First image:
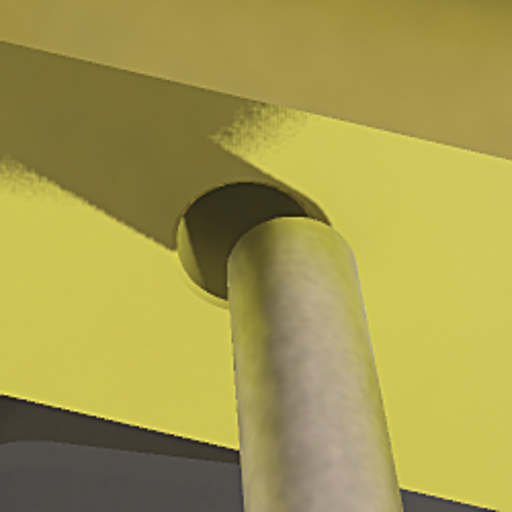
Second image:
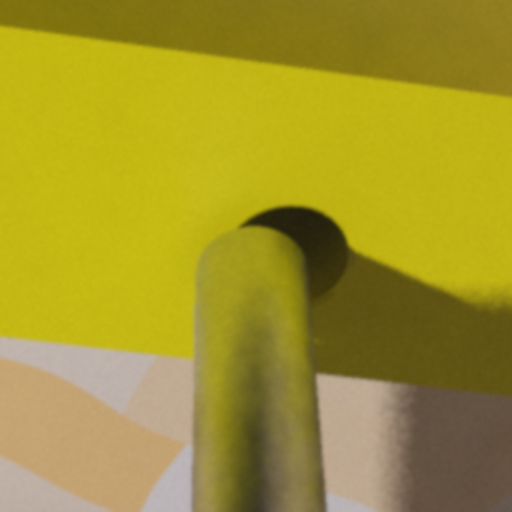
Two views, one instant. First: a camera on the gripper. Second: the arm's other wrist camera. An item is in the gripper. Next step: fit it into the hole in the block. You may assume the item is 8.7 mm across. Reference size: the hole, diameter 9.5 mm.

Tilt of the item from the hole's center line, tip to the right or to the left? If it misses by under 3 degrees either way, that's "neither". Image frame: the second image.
neither
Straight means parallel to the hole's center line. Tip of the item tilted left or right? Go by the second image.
Right
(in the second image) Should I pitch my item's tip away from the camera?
No.
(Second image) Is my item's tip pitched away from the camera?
Yes.
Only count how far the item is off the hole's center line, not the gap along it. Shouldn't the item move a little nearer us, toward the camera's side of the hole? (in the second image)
No
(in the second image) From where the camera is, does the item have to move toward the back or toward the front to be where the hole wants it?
back
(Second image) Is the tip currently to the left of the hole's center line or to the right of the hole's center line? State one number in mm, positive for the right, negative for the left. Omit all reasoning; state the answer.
-3.0
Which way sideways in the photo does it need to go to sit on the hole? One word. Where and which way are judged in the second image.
right
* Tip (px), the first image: (291, 271)
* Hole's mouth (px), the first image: (246, 247)
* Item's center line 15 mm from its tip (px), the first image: (312, 429)
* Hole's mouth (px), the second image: (288, 260)
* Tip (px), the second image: (251, 274)
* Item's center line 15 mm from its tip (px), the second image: (255, 398)
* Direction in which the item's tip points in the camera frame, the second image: [0.03, -0.70, 0.71]
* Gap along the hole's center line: 2.1 mm
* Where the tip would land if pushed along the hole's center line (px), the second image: (250, 258)
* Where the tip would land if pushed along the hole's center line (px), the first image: (290, 254)
